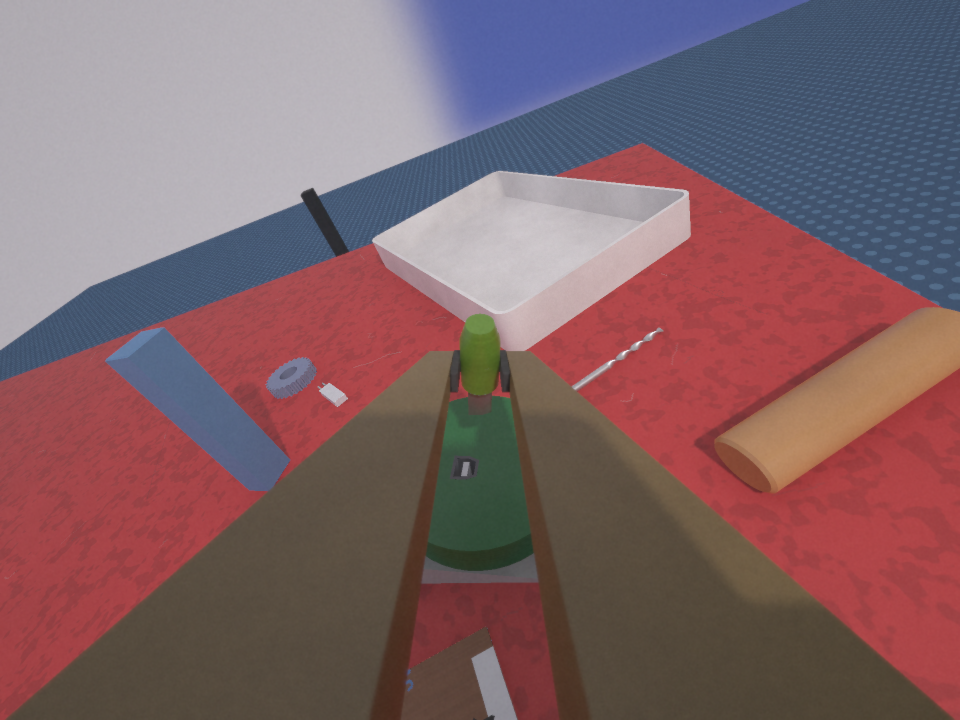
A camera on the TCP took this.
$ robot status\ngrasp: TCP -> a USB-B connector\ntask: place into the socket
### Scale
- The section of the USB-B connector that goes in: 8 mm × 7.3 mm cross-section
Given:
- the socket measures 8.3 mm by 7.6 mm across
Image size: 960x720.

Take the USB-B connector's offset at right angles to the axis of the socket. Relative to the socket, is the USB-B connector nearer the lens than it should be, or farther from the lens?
Nearer
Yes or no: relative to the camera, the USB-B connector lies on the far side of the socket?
No
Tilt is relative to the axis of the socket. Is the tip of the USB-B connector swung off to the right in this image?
No.
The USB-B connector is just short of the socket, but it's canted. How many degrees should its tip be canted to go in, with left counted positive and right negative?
-6°
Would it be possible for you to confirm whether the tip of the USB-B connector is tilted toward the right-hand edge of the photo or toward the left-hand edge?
It is tilted toward the left-hand edge.
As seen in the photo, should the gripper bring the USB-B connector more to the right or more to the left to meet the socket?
It should bring it more to the left.
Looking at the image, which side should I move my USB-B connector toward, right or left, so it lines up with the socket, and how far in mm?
Left, 9 mm
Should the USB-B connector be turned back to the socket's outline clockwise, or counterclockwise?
clockwise
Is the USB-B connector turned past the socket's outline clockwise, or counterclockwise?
counterclockwise
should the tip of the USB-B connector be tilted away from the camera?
no
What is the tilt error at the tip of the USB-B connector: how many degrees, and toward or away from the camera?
5° away from the camera
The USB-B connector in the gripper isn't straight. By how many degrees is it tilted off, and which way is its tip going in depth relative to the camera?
5°, tip away from the camera
